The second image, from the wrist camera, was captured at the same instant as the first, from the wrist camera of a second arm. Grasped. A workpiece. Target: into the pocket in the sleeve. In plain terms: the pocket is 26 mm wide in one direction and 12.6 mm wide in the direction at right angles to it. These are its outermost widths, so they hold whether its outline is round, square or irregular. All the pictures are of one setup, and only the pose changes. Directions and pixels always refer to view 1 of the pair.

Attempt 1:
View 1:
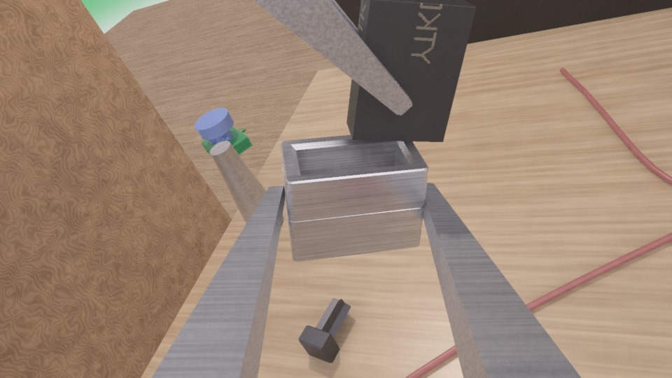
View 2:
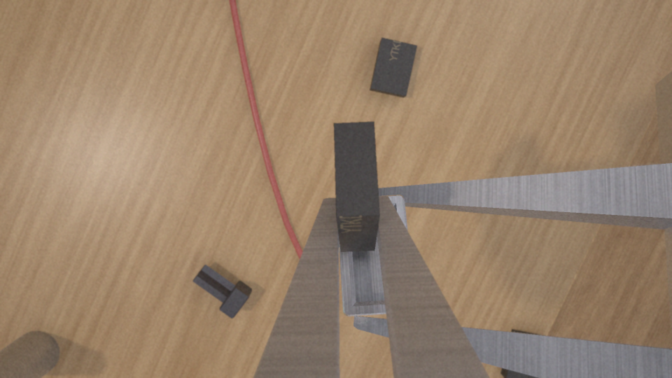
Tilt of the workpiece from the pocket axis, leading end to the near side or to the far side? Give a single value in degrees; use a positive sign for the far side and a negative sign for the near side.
-2
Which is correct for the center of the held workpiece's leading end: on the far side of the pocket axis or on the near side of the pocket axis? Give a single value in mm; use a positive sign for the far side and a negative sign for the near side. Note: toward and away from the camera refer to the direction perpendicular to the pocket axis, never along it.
+7
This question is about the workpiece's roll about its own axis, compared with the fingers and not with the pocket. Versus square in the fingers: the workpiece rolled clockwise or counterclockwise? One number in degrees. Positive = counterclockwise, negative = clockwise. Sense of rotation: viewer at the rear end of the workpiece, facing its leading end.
0
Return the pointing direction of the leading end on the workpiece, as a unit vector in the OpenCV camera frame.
[-0.10, 0.83, 0.55]

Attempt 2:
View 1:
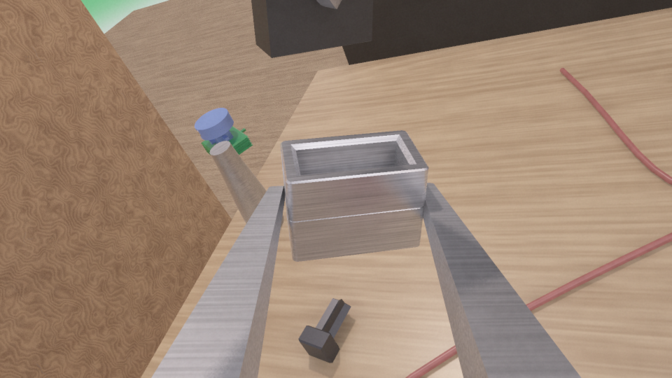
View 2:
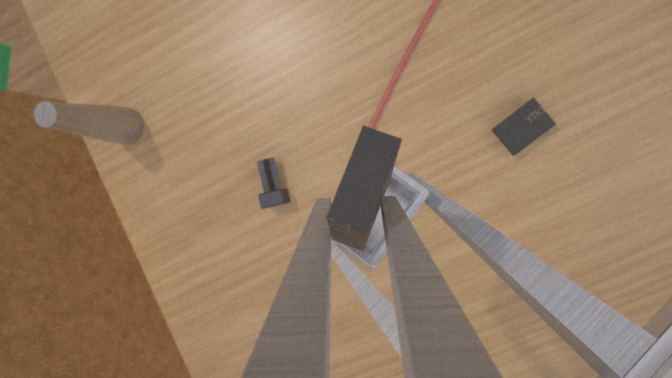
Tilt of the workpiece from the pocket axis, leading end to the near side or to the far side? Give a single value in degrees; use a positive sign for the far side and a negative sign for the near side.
0
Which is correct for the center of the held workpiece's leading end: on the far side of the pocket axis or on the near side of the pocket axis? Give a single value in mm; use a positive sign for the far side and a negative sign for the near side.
+1
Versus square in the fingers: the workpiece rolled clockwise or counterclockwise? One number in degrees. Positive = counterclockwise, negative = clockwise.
-23
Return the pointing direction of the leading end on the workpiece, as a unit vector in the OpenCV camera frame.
[0.01, 0.82, 0.57]

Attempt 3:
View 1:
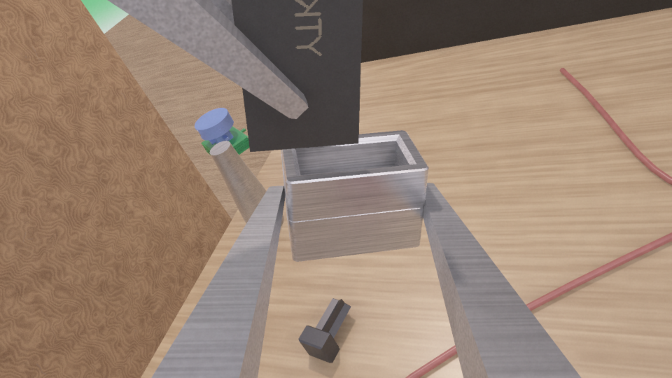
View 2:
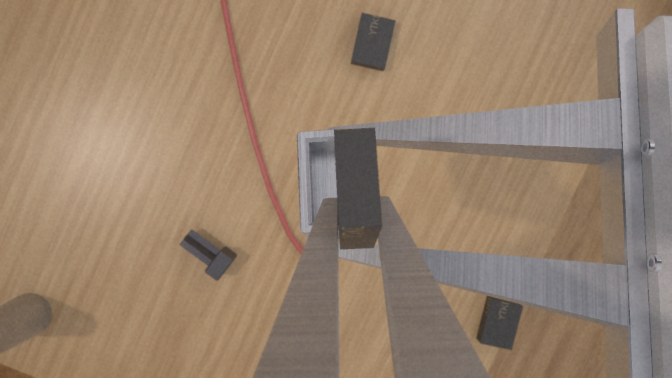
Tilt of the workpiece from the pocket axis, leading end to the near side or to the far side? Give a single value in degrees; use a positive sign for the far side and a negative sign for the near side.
+1
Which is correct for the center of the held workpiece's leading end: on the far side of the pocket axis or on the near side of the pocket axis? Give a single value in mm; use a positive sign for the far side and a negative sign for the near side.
-8
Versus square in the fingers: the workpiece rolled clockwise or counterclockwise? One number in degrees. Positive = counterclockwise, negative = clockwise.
+1
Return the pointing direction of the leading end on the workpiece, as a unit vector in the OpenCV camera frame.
[0.00, 0.82, 0.57]

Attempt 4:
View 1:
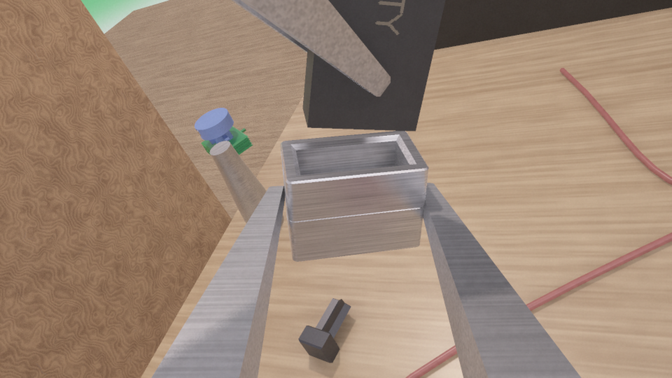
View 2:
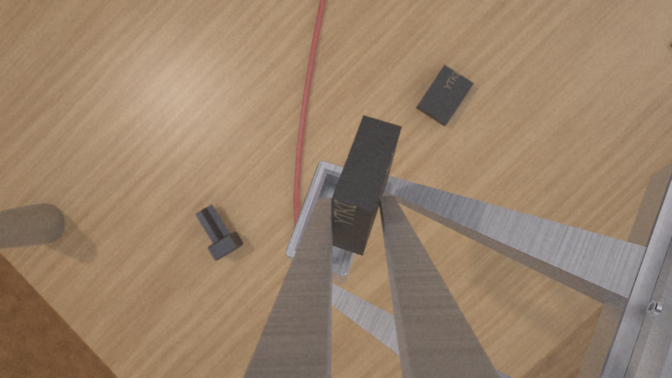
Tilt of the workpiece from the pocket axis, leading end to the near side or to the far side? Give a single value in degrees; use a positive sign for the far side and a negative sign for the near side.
-2
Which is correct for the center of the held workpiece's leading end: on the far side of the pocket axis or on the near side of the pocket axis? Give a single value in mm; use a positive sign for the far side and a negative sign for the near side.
-8
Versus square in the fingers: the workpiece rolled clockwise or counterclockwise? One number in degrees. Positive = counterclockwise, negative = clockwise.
-20
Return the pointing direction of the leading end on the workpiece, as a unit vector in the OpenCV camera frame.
[-0.11, 0.83, 0.54]

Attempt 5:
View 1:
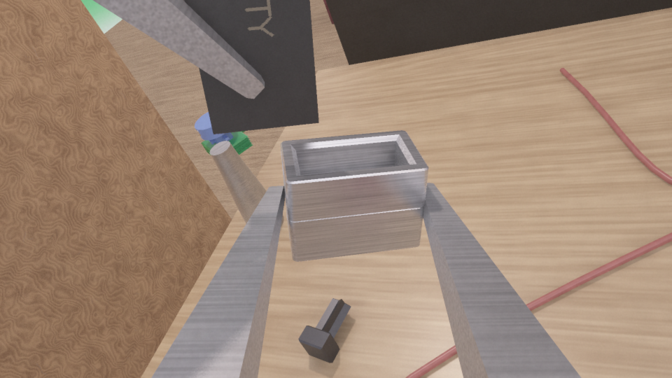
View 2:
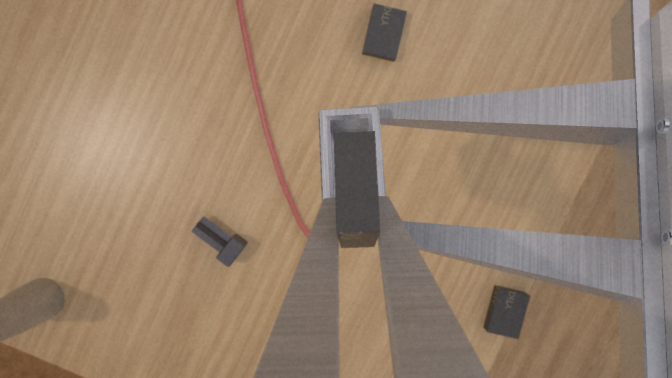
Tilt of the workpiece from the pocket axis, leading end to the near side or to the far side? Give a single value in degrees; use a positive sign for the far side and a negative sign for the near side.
0
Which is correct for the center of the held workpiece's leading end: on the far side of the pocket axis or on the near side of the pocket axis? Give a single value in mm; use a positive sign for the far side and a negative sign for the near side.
-2
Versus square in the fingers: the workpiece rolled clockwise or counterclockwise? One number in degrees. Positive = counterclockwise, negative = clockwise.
0
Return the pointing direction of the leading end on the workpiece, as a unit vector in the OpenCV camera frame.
[0.05, 0.83, 0.56]
